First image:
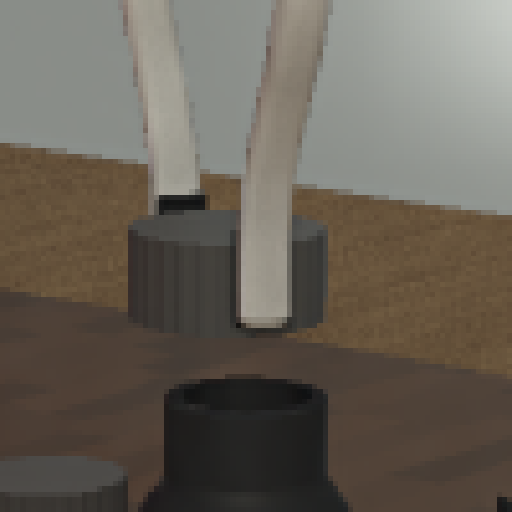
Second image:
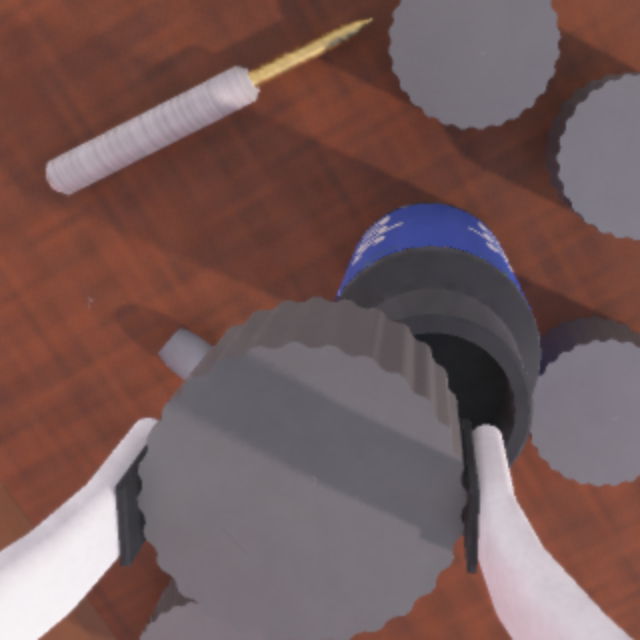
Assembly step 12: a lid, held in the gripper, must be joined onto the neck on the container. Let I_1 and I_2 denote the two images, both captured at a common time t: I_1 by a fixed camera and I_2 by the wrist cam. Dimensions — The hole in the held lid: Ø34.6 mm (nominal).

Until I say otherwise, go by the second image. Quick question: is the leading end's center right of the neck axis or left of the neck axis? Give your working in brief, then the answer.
Leading end at x=322, y=429, neck at x=433, y=411
Gap along the axis ≈ 12.6 mm
Pushed straight on, it lands at x=332, y=394
Its miss has a component of 101.9 px left
Scale that way ≈ 6.13 px/mm
Offset = 101.9 / 6.13 = 16.6 mm
Answer: Left
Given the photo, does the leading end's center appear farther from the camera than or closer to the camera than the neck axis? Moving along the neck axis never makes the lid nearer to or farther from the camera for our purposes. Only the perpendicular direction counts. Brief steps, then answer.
The second image: leading end at x=322, y=429, neck at x=433, y=411
The first image: leading end at x=227, y=316, neck at x=245, y=394
Let g be the gap along the axis, d the offset away from the second image's camera, and s the offset to the right in the second image
s ≈ -16.6 mm
In the second image it looks 2.0 mm out along the axis: 0.42 g + 0.9 d + 0.14 s = 2.0
In the first image it looks 16.1 mm out along the axis: 0.97 g - 0.07 d - 0.22 s = 16.1
Solving: g = 12.8 mm, d = -1.1 mm
Answer: Closer
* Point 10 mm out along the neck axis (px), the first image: x=246, y=346
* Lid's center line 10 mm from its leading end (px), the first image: x=228, y=269
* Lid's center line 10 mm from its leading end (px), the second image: x=312, y=463
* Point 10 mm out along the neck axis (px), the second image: x=434, y=440
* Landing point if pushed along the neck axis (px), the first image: x=227, y=376
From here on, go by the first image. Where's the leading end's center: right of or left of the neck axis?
Left
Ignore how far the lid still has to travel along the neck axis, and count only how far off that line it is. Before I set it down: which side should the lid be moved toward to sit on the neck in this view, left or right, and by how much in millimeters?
Right, 3.7 millimeters
